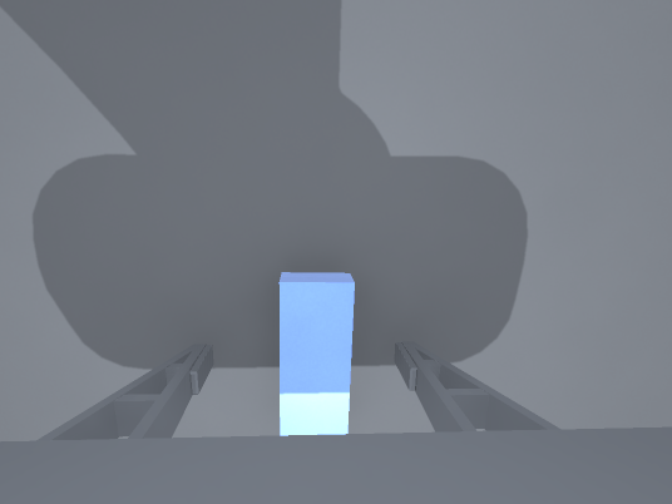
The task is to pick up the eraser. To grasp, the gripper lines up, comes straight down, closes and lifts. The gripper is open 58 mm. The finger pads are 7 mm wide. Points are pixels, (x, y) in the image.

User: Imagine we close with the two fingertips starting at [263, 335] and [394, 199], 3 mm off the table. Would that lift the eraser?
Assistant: No
